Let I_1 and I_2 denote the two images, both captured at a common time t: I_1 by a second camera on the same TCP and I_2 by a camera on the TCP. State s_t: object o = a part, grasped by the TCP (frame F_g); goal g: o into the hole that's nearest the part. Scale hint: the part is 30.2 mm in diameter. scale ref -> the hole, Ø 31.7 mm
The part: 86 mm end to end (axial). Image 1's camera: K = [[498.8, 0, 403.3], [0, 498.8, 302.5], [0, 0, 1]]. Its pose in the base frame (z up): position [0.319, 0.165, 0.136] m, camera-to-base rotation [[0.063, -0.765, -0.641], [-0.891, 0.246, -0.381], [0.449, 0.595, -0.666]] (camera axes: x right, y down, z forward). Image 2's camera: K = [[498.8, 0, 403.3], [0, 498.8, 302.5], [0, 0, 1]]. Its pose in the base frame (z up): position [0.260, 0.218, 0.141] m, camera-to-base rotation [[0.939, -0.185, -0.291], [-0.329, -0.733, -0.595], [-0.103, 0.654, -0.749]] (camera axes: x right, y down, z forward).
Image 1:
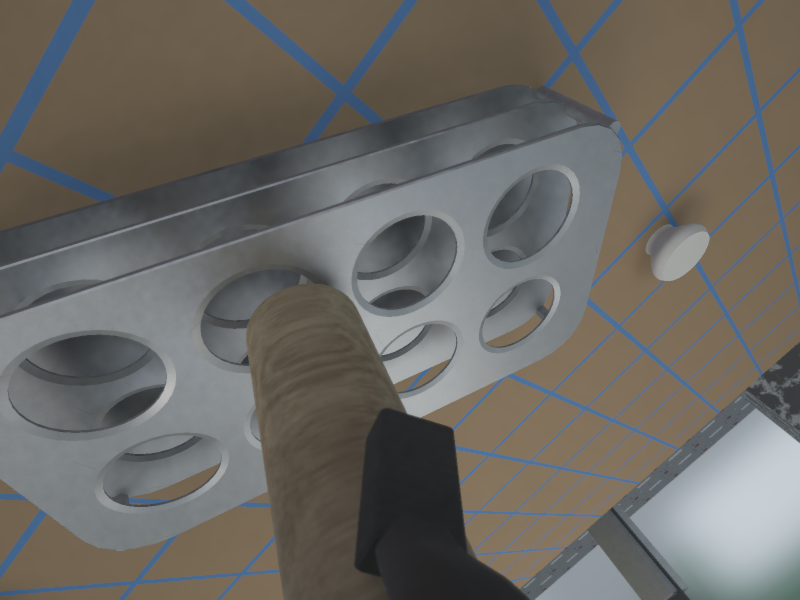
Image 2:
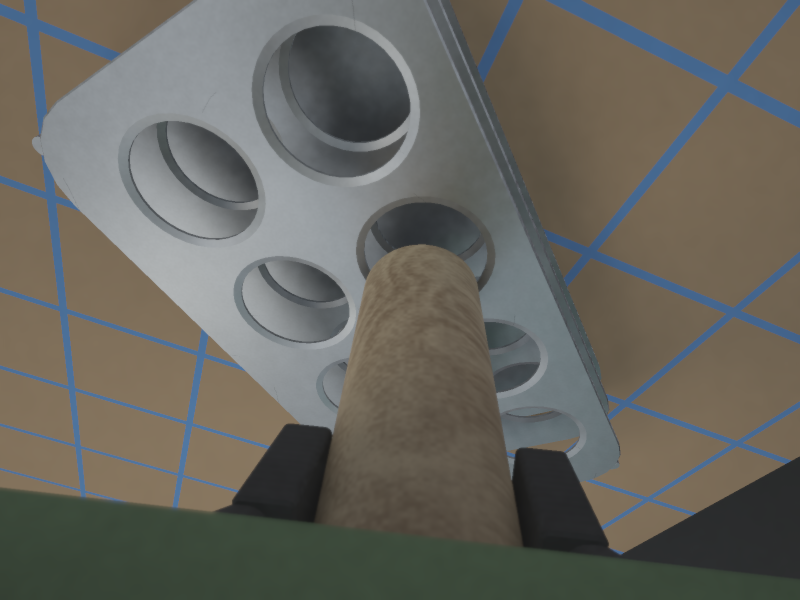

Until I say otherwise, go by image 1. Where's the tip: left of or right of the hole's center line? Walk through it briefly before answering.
Tip at (305, 332), hole at (266, 322)
Gap along the axis ≈ 3.9 mm
Pushed straight in, it lands at (300, 323)
Its miss has a component of 30.7 px right
Scale that way ≈ 3.89 px/mm
Offset = 30.7 / 3.89 = 7.9 mm
Answer: Right
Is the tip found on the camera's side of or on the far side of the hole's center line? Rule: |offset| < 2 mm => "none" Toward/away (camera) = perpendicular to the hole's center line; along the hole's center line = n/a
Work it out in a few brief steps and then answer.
Image 1: tip at (305, 332), hole at (266, 322)
Image 2: tip at (420, 296), hole at (424, 258)
Let g be the gap along the axis, d the offset away from image 1's camera, and s the offset to the right in image 1
s ≈ 7.9 mm
In image 1 it looks 6.4 mm out along the axis: 0.67 g + 0.74 d - 0.03 s = 6.4
In image 2 it looks 0.2 mm across the axis (right is positive): -0.81 d + 0.59 s = 0.2
Solving: g = 3.8 mm, d = 5.5 mm
Answer: Far side
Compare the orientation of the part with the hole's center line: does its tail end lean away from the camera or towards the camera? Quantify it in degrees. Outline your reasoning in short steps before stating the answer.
Tip at (305, 332)
50 mm back along its center line: (353, 487)
If it were straight, that would be at (385, 493)
The difference has a component of 16.8 px towards the camera
At about 2.41 px/mm, that's 16.8 / 2.41 = 7.0 mm
Its tail end leans asin(7.0 / 50) = 8° that way, so its tip points away from the camera
Answer: 8° towards
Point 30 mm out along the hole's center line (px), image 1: (302, 407)
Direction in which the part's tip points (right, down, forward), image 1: [-0.33, -0.53, 0.78]
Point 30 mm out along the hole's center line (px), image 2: (414, 341)
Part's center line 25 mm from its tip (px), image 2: (419, 355)
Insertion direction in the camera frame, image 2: [0.10, -0.65, 0.75]
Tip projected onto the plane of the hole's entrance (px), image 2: (422, 287)
